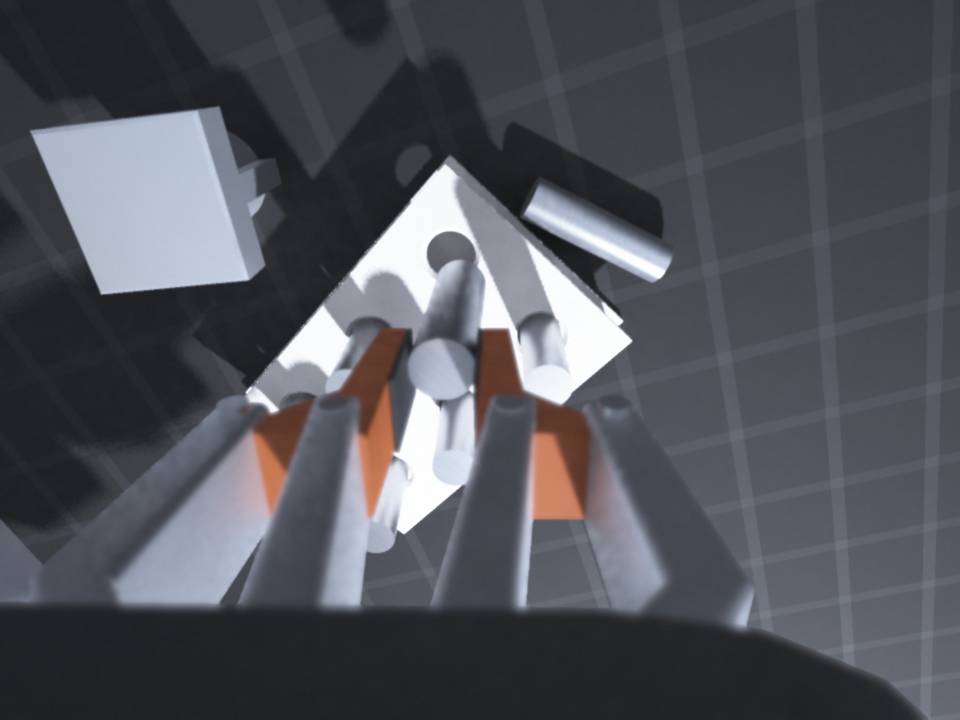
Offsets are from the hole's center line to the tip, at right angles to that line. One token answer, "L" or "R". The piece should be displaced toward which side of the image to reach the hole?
L
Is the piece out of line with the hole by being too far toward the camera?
Yes
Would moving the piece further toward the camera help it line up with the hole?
No
